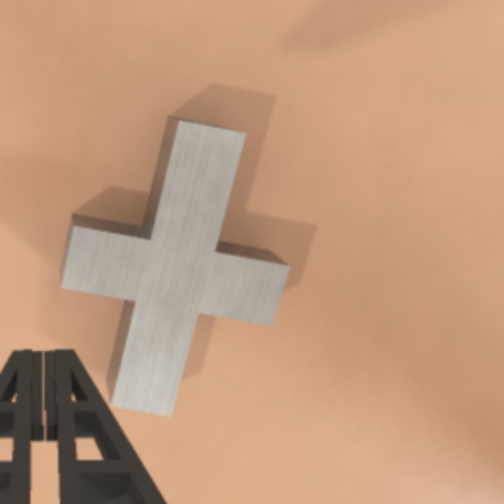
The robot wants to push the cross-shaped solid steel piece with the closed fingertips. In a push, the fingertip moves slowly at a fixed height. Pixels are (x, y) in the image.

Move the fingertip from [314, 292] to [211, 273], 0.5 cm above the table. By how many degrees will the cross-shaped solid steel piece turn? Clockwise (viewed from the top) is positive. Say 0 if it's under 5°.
0
